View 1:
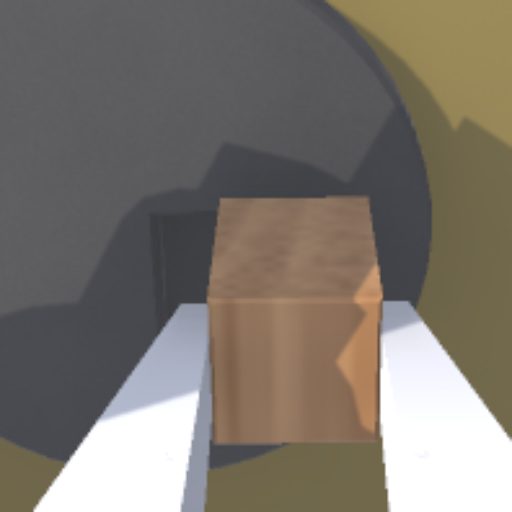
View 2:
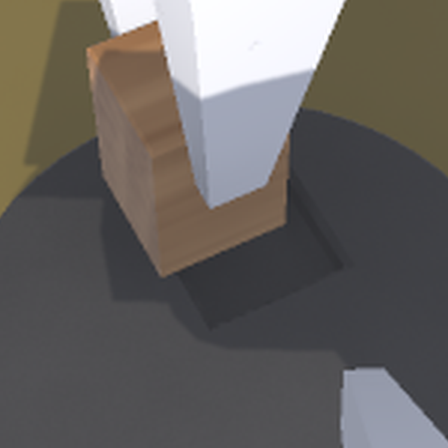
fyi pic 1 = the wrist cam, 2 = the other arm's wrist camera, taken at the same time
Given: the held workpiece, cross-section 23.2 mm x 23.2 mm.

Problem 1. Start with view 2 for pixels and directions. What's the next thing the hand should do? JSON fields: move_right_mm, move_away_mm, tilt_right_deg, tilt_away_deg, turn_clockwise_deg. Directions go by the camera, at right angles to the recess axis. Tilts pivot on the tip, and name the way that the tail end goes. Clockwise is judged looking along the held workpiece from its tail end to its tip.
{"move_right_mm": 8.9, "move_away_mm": -6.2, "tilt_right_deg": 0, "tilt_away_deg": 0, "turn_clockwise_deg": 0}

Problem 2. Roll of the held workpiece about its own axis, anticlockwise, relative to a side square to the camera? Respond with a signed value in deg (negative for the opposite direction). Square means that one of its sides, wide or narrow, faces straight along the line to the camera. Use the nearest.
24
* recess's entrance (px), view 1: (237, 287)
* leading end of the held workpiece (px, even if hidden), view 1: (294, 262)
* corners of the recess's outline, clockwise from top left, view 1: (157, 219), (312, 218), (312, 351), (165, 352)
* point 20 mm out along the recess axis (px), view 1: (231, 348)
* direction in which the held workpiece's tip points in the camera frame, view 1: [-0.01, -0.44, 0.90]
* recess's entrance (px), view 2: (245, 235)
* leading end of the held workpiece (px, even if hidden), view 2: (192, 201)
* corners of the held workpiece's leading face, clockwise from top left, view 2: (107, 178), (221, 131), (280, 224), (163, 275)
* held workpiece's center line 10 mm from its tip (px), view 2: (191, 167)
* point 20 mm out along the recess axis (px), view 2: (246, 167)
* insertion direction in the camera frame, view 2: [0.03, 0.49, 0.87]
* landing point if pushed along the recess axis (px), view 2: (193, 206)
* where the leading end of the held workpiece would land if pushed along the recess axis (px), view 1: (294, 258)
